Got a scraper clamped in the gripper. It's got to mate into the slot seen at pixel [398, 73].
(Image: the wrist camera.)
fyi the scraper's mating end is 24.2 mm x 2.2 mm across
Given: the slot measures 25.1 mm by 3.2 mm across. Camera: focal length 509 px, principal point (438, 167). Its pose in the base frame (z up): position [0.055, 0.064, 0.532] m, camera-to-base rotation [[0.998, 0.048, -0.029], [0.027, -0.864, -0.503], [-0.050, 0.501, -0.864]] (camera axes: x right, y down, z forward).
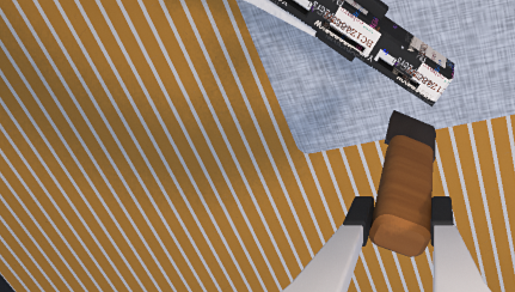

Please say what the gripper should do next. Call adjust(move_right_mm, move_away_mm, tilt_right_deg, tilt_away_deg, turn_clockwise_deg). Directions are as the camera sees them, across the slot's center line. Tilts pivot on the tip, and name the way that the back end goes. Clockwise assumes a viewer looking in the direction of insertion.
adjust(-14.7, -9.9, -2, 2, 10)

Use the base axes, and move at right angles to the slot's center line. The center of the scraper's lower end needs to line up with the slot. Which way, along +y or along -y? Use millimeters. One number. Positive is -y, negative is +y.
-13

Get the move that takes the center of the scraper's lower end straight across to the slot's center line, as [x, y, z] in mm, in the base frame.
[-11.5, 13.4, -0.1]

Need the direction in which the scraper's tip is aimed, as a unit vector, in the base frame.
[-0.04, -0.02, -1.00]

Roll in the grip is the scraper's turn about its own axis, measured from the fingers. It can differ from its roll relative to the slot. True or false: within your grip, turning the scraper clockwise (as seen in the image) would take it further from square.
True
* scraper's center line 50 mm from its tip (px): (408, 166)
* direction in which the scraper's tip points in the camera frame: [0.01, -0.49, 0.87]
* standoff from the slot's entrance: 30 mm
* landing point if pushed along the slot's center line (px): (418, 97)
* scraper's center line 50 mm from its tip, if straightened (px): (402, 167)
